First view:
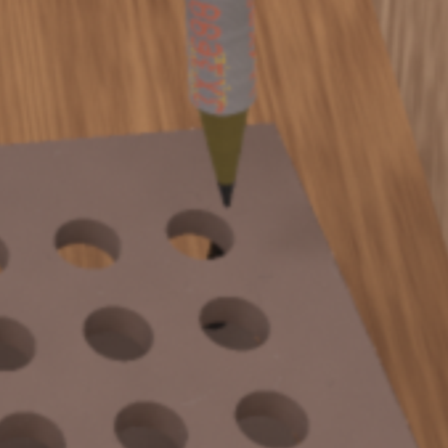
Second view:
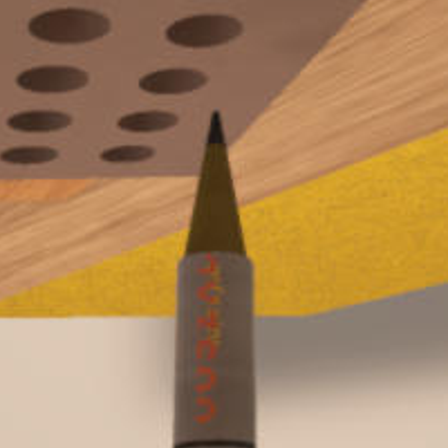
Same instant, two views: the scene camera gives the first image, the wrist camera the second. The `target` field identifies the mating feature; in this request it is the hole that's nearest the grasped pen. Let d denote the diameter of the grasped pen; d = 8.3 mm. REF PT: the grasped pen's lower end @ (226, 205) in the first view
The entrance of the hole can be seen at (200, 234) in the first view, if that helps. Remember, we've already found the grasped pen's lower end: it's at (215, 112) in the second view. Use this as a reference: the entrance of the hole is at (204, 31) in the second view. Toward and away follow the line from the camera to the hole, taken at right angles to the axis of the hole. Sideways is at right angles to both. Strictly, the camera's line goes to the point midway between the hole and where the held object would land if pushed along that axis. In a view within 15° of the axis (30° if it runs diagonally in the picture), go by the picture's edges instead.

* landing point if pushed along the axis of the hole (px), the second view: (208, 42)
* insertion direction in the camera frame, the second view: [-0.11, -0.95, 0.29]
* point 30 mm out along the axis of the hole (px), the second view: (231, 286)
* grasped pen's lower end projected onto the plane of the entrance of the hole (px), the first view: (216, 250)
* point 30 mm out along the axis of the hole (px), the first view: (234, 77)
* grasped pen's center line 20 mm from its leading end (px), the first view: (222, 87)
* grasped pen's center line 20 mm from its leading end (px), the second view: (215, 274)
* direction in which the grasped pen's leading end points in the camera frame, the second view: [-0.02, -0.89, 0.46]

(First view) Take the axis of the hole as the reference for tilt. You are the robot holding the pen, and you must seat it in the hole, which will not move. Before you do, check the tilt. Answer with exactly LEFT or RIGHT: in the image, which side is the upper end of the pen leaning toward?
LEFT

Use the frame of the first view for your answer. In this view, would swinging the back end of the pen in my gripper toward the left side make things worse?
Yes

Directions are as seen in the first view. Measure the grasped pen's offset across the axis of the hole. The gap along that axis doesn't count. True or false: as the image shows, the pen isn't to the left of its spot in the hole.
True

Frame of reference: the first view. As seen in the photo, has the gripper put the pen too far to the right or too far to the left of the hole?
It has put it too far to the right.

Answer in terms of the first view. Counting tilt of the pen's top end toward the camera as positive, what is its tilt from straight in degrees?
-3.6°

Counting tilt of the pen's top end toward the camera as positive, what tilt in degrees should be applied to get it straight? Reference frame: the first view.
3.6°

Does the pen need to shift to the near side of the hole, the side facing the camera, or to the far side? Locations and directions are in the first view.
far

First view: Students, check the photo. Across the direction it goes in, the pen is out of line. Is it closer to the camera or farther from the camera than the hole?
Closer
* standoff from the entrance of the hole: 9.0 mm

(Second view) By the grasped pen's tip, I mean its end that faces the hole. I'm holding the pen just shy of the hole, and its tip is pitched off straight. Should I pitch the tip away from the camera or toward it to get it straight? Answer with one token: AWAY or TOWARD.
TOWARD

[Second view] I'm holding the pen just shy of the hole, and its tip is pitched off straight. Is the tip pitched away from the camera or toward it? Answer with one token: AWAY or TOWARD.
AWAY
